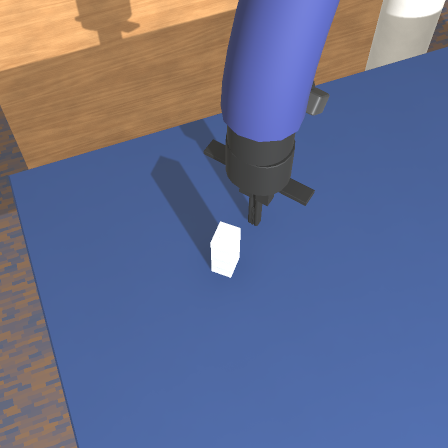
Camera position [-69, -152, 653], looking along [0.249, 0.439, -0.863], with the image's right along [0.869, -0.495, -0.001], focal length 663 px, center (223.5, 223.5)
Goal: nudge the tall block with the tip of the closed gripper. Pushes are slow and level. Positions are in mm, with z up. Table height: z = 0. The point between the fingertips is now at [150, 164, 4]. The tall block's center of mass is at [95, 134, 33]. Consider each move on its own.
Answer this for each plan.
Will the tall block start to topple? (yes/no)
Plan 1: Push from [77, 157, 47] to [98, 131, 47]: yes
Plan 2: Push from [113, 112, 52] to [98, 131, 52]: yes
